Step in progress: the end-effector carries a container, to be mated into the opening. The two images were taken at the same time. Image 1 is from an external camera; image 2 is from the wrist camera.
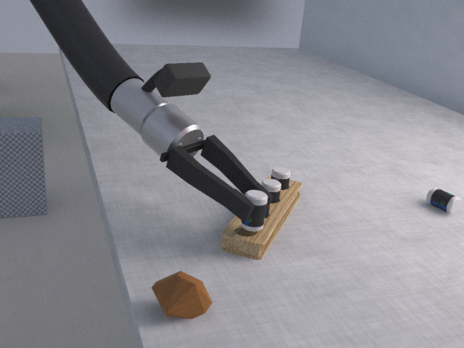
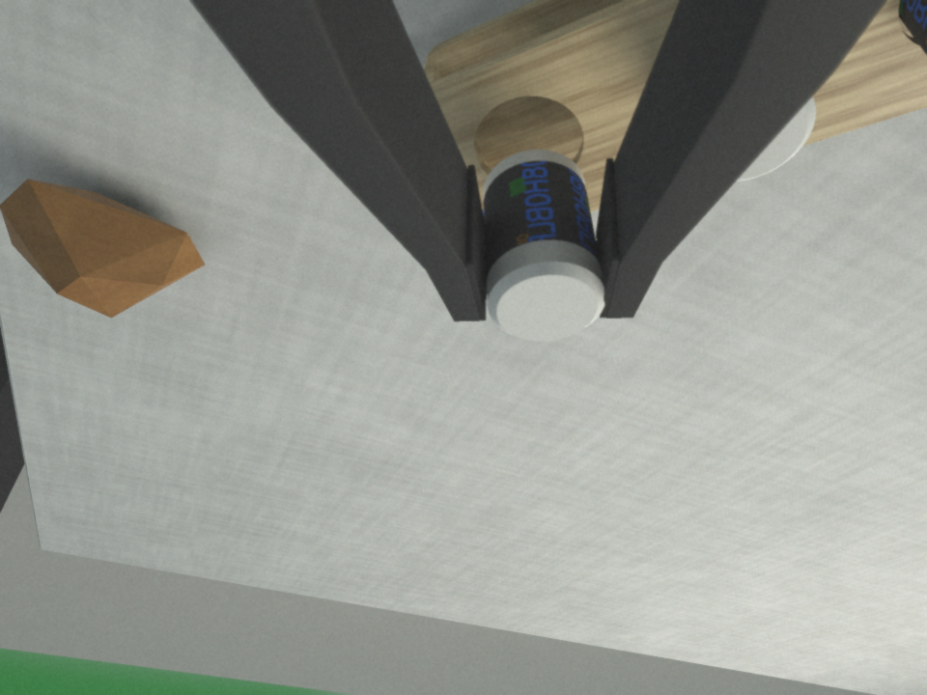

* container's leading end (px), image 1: (251, 227)
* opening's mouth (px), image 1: (245, 230)
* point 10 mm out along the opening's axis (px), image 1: (246, 223)
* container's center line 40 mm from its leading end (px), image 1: (256, 196)
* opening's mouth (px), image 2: (528, 145)
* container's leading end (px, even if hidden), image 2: (533, 187)
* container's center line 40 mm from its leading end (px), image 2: (545, 300)
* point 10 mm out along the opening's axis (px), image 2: (529, 169)
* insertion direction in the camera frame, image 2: [0.04, -0.79, 0.61]
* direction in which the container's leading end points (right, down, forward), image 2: [-0.01, -0.79, 0.61]
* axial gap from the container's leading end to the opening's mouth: 8 mm
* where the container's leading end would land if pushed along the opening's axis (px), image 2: (532, 169)
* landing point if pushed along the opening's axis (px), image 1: (251, 232)

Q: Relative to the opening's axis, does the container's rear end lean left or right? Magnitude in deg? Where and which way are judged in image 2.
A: right, 3 deg

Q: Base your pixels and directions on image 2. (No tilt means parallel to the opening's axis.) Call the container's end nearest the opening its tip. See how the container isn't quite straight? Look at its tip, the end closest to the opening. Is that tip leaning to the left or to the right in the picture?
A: Left

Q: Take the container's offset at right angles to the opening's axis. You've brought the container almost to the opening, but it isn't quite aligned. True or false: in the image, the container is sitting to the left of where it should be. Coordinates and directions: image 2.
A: False

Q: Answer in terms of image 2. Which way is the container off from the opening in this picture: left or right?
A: right

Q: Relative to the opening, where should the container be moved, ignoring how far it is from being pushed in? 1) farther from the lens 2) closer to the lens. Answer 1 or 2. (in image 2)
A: 2

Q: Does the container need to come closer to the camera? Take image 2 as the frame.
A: Yes.
